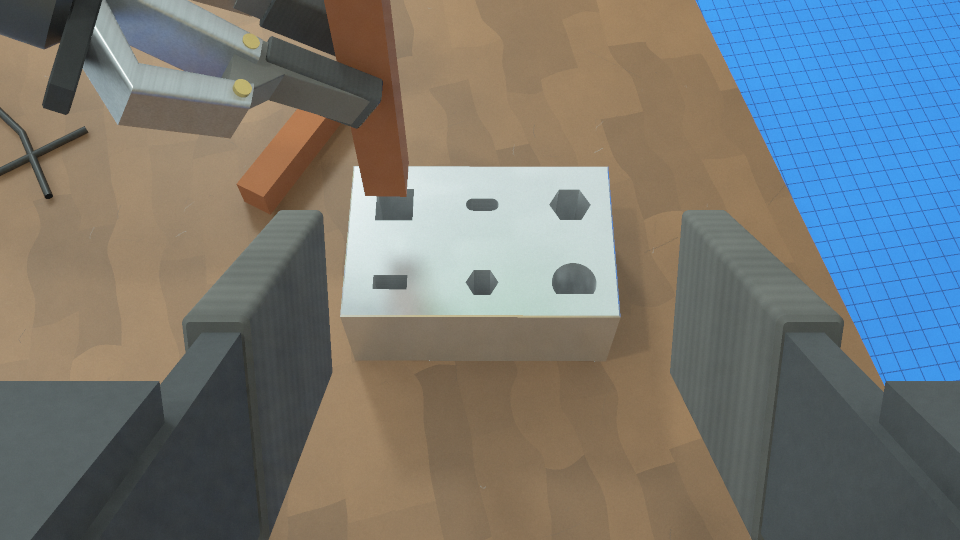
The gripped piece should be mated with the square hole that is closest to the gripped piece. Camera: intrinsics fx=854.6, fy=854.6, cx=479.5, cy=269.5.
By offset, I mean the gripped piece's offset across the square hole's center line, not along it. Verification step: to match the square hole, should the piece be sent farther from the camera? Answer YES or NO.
YES
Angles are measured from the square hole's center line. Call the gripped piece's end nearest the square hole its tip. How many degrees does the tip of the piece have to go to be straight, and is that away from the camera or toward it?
1.7°, toward the camera
